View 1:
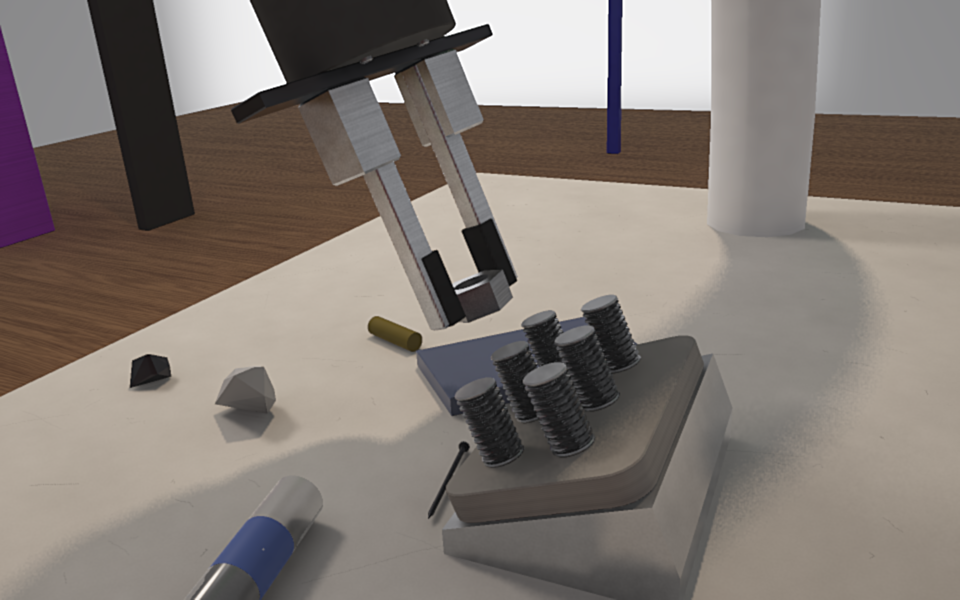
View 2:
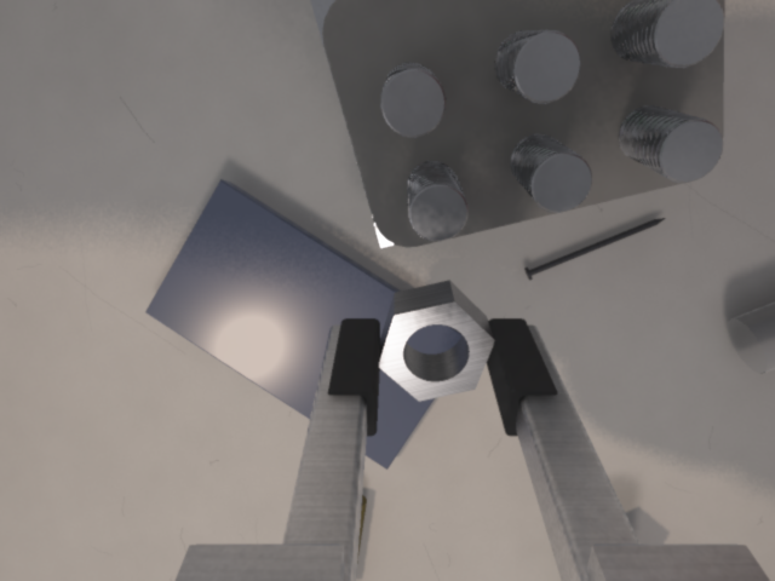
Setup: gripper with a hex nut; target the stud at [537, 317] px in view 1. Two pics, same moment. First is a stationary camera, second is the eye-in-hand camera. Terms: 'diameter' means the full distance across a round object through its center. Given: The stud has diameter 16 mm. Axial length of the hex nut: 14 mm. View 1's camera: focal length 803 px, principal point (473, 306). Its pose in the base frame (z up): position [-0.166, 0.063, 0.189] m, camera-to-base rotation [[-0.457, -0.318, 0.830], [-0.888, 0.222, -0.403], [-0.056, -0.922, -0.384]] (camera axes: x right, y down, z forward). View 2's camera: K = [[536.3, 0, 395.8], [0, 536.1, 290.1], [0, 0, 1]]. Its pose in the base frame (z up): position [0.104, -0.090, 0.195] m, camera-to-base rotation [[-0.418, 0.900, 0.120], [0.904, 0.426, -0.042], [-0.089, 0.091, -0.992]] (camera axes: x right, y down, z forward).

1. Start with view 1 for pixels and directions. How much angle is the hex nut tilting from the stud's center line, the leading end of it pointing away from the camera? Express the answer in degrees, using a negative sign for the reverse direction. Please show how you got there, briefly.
If it were straight, the hex nut would be seen about 77° from end-on
It's seen about 76° from end-on
Its rear end leans 77 - 76 = 1° towards the camera, so its leading end points away from the camera
Answer: 1

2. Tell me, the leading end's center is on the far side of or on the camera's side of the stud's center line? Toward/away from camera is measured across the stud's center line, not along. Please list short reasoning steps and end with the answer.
View 1: leading end at (482, 310), stud at (537, 317)
View 2: leading end at (432, 327), stud at (438, 213)
Let g be the gap along the axis, d the offset away from view 1's camera, and s the offset to the right in view 1
s ≈ -20.7 mm
In view 1 it looks 12.2 mm out along the axis: 0.97 g + 0.26 d + 0.01 s = 12.2
In view 2 it looks -8.6 mm across the axis (right is positive): -0.87 d - 0.49 s = -8.6
Solving: g = 7.0 mm, d = 21.5 mm
Answer: Far side

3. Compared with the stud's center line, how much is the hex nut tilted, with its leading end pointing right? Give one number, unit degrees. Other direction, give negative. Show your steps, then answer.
Leading end at (482, 310)
10 mm back along its center line: (474, 289)
If it were straight, that would be at (473, 289)
The difference has a component of 0.4 px right
At about 2.28 px/mm, that's 0.4 / 2.28 = 0.2 mm
Its rear end leans asin(0.2 / 10) = 1° that way, so its leading end points left
Answer: -1
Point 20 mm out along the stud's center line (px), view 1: (519, 274)
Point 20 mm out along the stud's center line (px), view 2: (445, 241)
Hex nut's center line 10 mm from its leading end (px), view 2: (435, 346)
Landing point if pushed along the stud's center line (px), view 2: (431, 315)
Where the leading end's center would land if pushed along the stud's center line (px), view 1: (488, 324)
